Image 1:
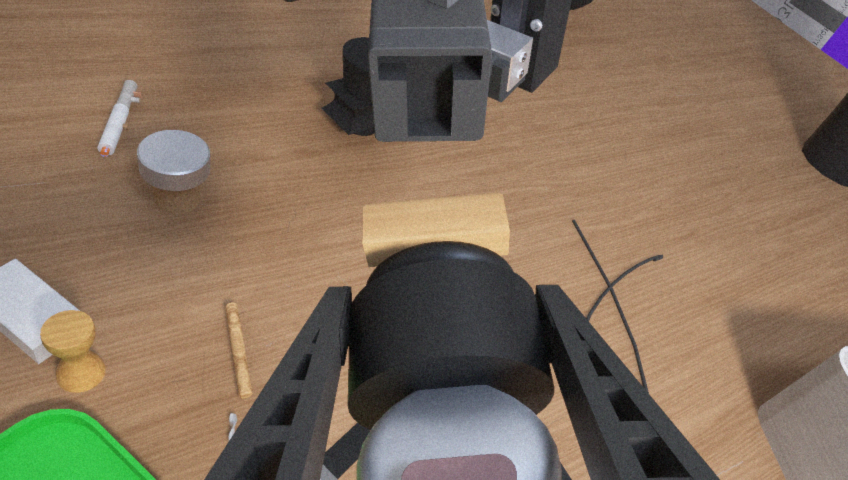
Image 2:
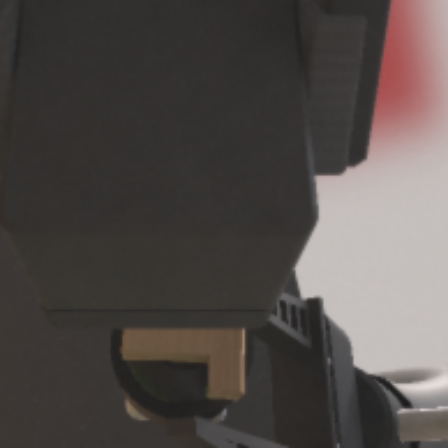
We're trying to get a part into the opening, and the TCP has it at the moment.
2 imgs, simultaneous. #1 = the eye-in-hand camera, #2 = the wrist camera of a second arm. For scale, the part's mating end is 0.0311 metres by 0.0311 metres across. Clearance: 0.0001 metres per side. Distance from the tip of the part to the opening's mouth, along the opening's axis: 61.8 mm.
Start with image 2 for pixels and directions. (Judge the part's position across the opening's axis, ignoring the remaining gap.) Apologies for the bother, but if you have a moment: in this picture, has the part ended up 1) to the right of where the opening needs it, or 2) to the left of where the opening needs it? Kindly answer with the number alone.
1
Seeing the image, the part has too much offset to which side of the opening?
The right
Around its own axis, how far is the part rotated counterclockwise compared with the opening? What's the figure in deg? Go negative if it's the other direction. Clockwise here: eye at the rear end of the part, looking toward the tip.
4
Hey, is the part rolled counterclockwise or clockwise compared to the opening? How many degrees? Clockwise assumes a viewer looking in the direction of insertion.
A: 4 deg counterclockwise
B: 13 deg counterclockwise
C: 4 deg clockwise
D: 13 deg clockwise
A
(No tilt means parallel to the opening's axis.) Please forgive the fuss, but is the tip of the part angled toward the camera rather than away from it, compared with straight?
Yes
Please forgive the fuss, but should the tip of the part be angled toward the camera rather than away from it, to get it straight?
No
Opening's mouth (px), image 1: (429, 98)
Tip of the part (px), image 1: (436, 238)
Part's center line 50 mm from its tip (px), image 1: (455, 443)
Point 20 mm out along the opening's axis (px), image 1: (431, 141)
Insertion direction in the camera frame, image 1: [-0.03, -0.78, 0.62]
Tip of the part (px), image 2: (184, 326)
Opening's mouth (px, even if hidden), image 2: (159, 226)
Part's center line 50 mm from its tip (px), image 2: (179, 364)
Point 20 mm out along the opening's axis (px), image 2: (158, 267)
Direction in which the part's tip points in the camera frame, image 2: [0.02, -0.37, -0.93]
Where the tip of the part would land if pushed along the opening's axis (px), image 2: (196, 227)
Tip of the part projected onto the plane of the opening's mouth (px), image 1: (429, 81)
